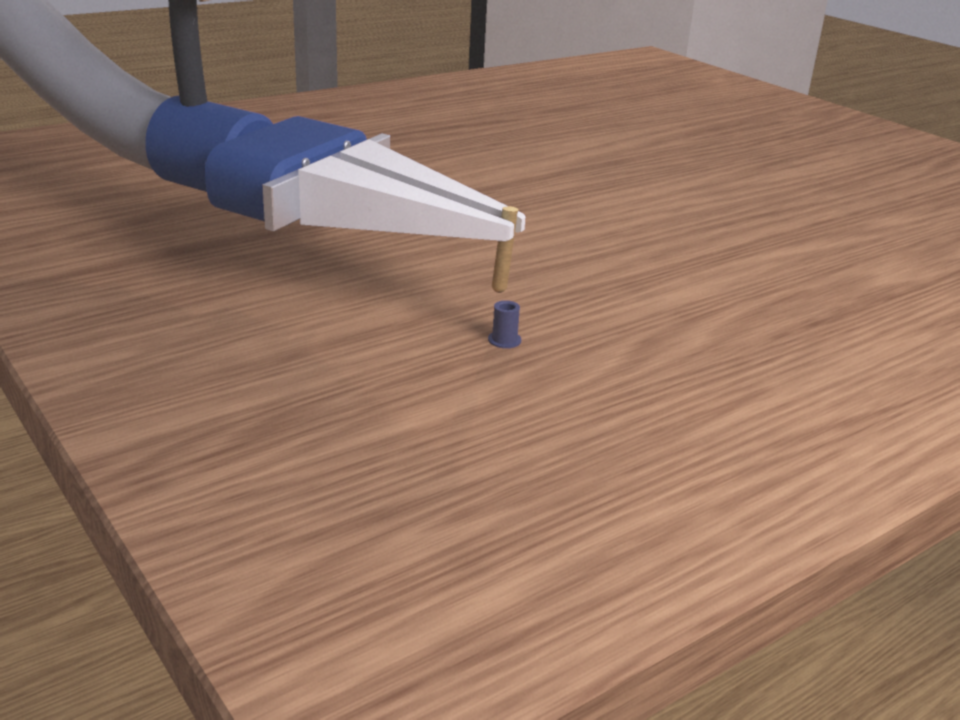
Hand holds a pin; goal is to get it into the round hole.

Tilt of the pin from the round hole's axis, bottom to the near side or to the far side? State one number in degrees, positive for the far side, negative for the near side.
-5
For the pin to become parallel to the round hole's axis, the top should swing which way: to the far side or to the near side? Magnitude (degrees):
5° to the near side
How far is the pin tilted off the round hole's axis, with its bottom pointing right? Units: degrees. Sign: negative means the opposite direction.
-4
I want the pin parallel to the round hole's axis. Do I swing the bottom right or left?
Right
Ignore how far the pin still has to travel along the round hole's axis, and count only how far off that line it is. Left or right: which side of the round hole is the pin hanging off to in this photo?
left
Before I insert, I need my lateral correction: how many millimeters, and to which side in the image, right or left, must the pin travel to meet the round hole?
4.5 mm, right
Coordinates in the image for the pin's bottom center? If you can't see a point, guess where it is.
(498, 292)
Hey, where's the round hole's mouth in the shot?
(507, 306)
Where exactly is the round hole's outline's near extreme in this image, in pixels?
(506, 309)
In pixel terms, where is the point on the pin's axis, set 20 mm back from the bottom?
(504, 252)
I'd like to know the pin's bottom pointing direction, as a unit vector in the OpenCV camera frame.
[-0.12, 0.90, 0.42]
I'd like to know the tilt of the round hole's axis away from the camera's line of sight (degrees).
63
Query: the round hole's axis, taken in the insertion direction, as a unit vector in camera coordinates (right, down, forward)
[-0.05, 0.86, 0.50]
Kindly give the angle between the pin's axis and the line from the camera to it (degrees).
69
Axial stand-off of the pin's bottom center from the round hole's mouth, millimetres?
7.1 mm
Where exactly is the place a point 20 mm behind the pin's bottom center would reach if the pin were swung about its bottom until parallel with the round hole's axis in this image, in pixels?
(500, 253)
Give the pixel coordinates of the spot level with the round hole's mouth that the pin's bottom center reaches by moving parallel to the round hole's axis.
(497, 305)
